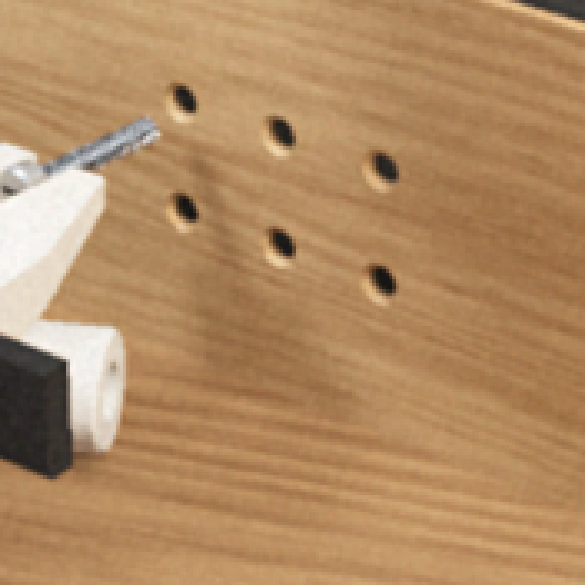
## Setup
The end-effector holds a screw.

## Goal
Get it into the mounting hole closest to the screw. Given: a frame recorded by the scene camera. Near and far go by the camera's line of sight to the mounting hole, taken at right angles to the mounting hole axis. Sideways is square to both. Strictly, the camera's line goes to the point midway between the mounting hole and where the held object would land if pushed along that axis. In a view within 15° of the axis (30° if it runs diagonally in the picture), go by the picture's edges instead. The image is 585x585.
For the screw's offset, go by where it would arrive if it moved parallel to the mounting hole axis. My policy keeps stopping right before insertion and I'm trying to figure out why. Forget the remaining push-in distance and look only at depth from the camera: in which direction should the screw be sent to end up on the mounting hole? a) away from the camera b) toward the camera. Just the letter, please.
b
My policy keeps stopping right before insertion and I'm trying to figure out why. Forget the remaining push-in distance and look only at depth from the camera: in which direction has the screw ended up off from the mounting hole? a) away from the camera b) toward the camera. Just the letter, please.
a
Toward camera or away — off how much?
1.5 mm away from the camera.
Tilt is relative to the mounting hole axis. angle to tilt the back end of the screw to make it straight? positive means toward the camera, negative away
+4°
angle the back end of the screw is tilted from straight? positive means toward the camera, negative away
-4°
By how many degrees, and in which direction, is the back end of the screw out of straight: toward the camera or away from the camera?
4°, away from the camera
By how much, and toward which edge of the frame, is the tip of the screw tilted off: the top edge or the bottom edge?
3° toward the bottom edge
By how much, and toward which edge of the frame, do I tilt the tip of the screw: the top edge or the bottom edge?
3° toward the top edge
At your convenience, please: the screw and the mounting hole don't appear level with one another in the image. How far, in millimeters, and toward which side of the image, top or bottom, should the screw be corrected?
Toward the top, 1.4 mm
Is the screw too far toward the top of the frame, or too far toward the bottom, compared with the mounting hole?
Too far toward the bottom
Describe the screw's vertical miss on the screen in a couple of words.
Too far down
